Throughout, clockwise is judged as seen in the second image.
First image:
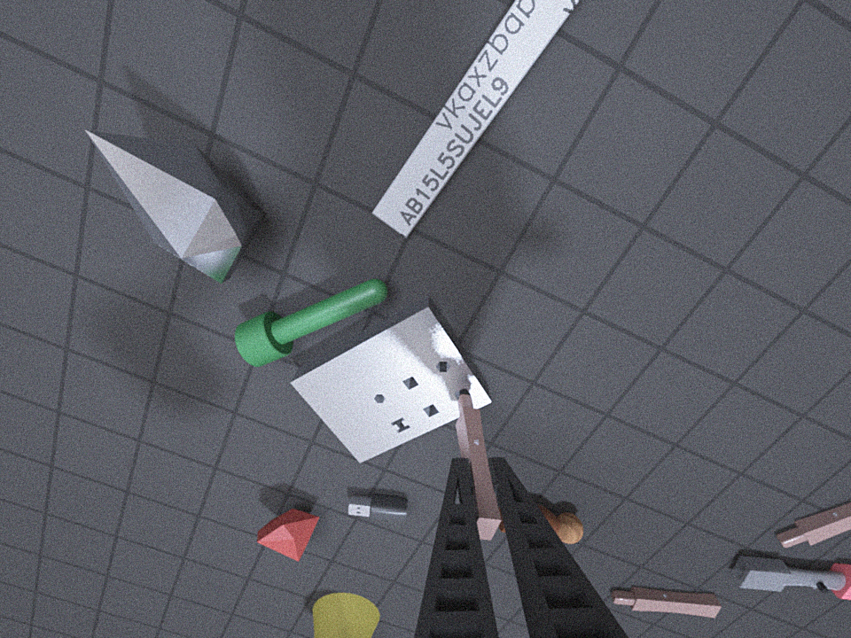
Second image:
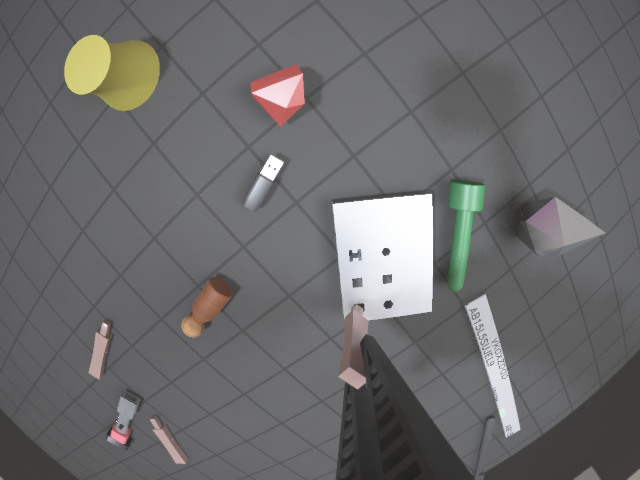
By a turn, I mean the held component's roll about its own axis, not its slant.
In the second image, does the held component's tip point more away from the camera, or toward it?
away
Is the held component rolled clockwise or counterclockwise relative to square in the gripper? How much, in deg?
clockwise, 12°
